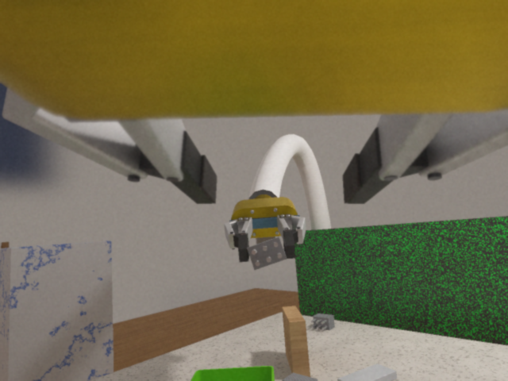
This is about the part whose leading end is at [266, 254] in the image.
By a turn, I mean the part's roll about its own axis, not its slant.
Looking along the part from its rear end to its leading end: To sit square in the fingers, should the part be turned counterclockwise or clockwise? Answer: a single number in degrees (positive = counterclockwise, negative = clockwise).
15
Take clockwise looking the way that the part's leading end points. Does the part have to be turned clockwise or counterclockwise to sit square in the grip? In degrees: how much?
counterclockwise, 15°
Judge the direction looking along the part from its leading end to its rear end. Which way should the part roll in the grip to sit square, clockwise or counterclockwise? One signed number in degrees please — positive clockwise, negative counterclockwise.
15
